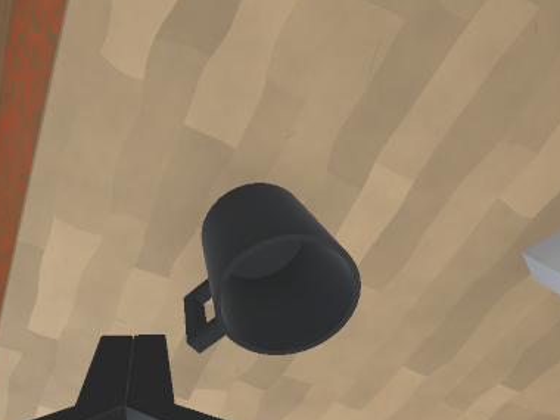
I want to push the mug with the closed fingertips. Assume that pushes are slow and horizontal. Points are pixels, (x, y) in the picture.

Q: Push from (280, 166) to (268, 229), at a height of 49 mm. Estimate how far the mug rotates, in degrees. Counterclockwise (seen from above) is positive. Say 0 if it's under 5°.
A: 0
